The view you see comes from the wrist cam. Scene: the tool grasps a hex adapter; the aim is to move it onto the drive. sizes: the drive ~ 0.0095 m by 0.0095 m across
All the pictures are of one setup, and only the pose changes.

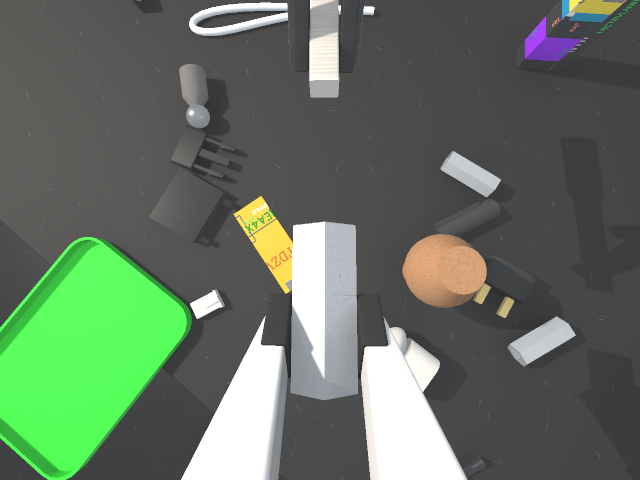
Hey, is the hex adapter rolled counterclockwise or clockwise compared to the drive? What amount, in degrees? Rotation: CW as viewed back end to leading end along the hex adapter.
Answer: 0°

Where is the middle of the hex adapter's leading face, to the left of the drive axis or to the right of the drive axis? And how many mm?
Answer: 0 mm

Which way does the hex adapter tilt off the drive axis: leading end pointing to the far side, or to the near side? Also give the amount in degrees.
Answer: 0°

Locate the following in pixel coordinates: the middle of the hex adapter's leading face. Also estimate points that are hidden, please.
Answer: [324, 228]

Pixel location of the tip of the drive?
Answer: [324, 89]

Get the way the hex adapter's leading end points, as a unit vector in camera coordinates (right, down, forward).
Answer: [0.00, -0.99, 0.15]

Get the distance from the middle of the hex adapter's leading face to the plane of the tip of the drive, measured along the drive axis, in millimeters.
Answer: 47

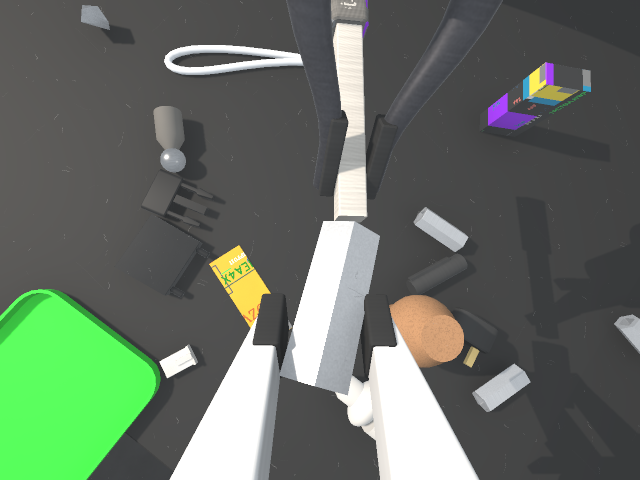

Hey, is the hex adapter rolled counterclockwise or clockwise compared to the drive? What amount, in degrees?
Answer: 5° counterclockwise

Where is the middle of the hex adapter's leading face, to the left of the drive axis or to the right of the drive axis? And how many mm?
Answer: 0 mm

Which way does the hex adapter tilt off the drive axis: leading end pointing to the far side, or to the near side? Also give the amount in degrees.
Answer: 16° to the far side

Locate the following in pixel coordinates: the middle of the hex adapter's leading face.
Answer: [349, 234]

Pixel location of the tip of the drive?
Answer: [350, 219]

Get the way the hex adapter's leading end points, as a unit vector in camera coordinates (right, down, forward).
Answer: [0.26, -0.88, 0.39]

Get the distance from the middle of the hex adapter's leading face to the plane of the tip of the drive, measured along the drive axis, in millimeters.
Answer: 5

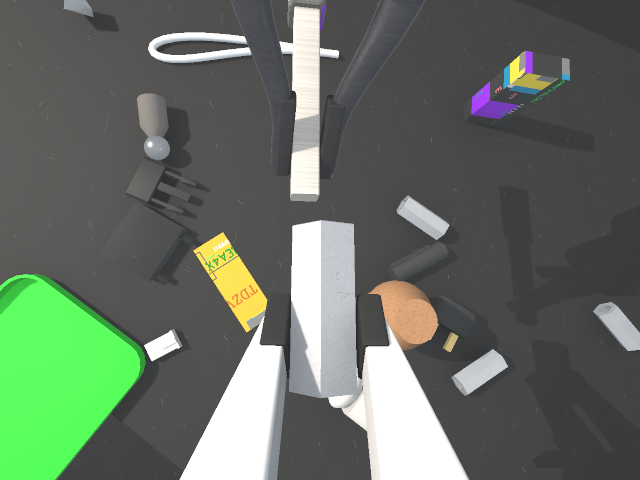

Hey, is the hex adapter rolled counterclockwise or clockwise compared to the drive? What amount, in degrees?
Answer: 14° counterclockwise

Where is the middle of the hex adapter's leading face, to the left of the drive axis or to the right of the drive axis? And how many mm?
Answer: 7 mm right

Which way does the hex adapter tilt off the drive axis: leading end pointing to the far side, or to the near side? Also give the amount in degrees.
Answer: 4° to the far side

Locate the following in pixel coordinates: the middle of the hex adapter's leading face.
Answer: [324, 228]

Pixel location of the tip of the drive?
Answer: [304, 197]

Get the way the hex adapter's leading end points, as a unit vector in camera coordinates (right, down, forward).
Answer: [0.01, -0.98, 0.21]

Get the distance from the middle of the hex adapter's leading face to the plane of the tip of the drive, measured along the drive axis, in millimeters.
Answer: 13

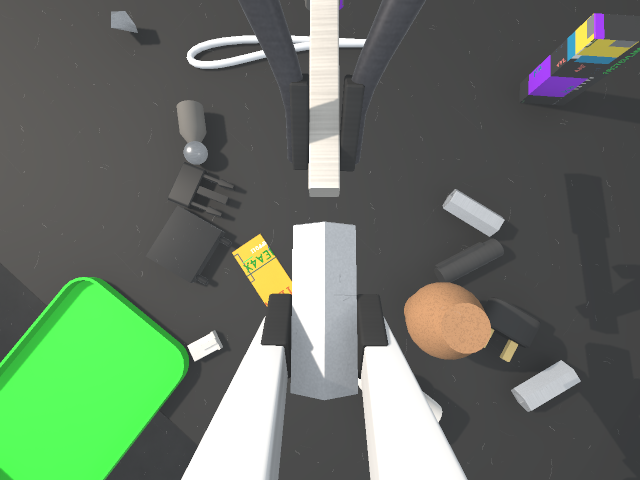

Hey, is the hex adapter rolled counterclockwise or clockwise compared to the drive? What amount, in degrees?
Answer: 0°

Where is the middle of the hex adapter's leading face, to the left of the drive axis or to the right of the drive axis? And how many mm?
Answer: 0 mm

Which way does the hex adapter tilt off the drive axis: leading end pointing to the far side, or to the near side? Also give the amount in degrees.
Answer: 0°

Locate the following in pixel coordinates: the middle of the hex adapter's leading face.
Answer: [324, 228]

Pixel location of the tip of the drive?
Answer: [324, 192]

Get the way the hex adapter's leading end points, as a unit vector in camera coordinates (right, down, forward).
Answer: [0.00, -0.99, 0.15]

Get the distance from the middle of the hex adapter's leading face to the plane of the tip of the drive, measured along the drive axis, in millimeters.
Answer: 11
